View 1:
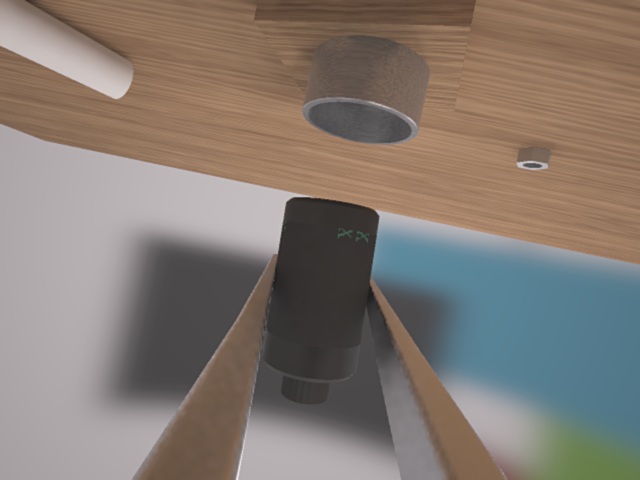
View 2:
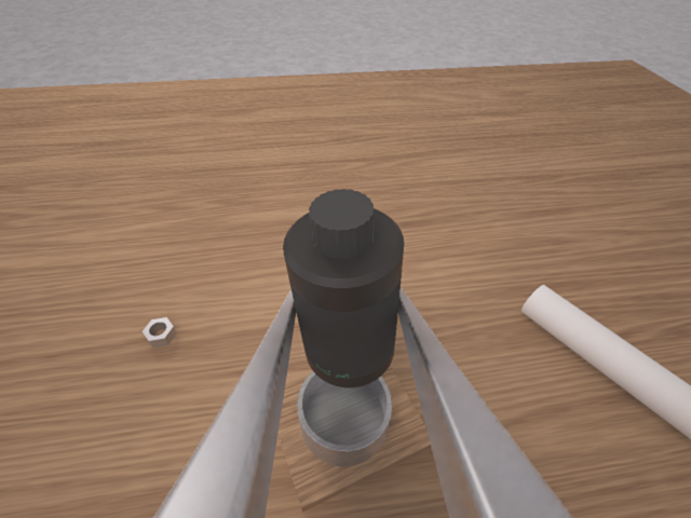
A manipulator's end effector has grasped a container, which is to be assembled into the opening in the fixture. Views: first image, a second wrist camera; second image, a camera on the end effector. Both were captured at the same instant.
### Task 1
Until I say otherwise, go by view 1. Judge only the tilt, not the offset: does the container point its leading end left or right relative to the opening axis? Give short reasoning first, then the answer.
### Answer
Leading end at (333, 205)
50 mm back along its center line: (315, 321)
If it were straight, that would be at (309, 320)
The difference has a component of 6.3 px right
At about 2.36 px/mm, that's 6.3 / 2.36 = 2.7 mm
Its tail end leans asin(2.7 / 50) = 3° that way, so its leading end points left
=> left

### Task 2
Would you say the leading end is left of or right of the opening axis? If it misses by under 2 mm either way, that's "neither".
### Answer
left

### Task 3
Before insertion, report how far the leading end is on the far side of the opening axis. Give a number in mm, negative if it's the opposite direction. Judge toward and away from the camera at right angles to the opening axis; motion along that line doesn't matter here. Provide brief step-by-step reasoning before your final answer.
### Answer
View 1: leading end at (333, 205), opening at (359, 124)
View 2: leading end at (349, 348), opening at (344, 401)
Let g be the gap along the axis, d the offset away from view 1's camera, and s the offset to the right in view 1
s ≈ -3.6 mm
In view 1 it looks 33.9 mm out along the axis: 0.94 g + 0.33 d = 33.9
In view 2 it looks 22.7 mm out along the axis: 0.41 g + 0.9 d - 0.17 s = 22.7
Solving: g = 32.7 mm, d = 9.7 mm
=> 9.7
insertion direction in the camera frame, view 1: [0.21, -0.98, 0.02]
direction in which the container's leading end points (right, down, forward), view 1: [0.15, -0.99, 0.01]
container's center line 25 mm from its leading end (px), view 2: (347, 315)
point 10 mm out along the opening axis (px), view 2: (344, 391)
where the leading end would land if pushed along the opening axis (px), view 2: (348, 381)
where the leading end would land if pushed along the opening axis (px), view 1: (348, 131)

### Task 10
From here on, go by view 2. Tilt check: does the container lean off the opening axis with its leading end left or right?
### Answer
right

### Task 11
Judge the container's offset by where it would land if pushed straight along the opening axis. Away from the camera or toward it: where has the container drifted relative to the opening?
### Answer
Away from it

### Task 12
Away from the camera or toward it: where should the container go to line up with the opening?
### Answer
Toward it
